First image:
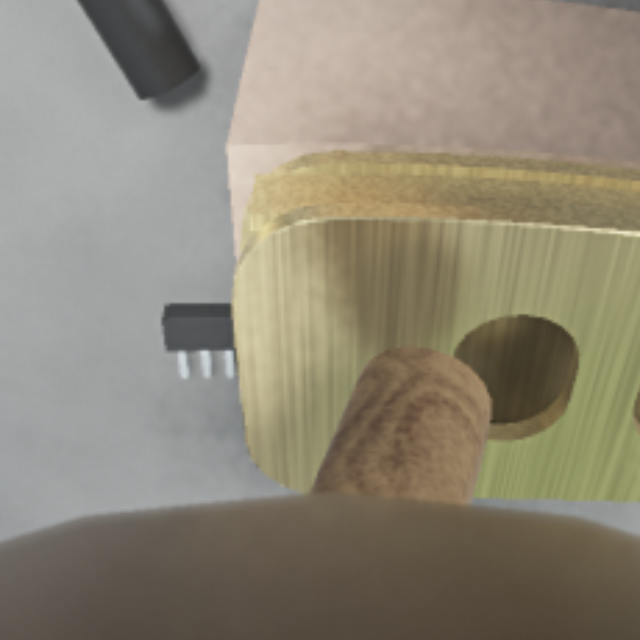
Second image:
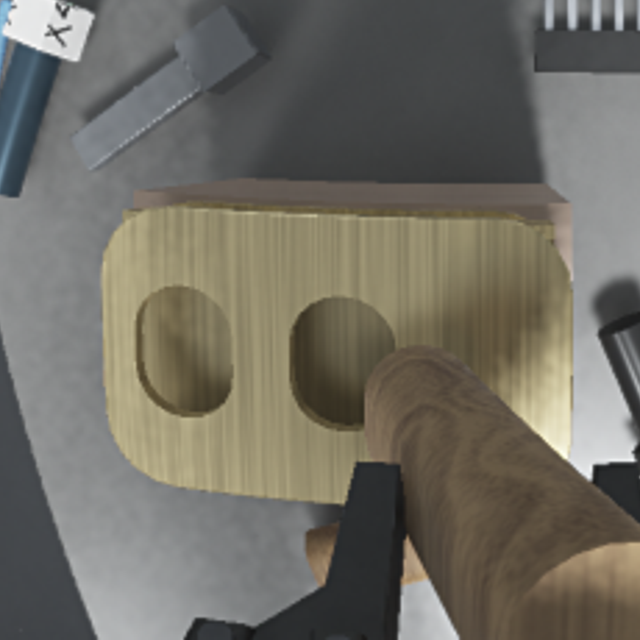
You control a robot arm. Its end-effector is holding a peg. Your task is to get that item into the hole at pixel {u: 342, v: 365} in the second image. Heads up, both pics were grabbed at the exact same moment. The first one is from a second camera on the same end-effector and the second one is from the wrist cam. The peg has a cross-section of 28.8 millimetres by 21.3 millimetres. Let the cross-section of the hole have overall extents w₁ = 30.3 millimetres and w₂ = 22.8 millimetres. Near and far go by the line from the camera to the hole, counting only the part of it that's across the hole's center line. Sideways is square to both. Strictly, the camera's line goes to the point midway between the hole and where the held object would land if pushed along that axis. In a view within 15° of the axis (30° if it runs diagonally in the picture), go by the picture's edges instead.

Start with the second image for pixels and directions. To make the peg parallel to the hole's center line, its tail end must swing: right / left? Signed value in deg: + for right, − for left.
-15
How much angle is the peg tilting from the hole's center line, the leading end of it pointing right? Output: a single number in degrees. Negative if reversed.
-15
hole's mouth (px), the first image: (512, 382)
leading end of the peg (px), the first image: (421, 418)
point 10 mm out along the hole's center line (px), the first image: (520, 421)
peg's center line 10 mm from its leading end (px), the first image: (407, 462)
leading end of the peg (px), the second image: (420, 415)
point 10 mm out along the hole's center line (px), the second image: (333, 377)
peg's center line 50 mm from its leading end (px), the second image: (495, 519)
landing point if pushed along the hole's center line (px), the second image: (426, 393)
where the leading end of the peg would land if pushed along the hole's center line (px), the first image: (415, 355)
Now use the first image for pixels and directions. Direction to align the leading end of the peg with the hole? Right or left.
right
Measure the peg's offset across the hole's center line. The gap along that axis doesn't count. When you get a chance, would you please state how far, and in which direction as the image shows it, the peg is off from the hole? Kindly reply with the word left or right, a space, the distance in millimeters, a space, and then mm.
left 15.9 mm
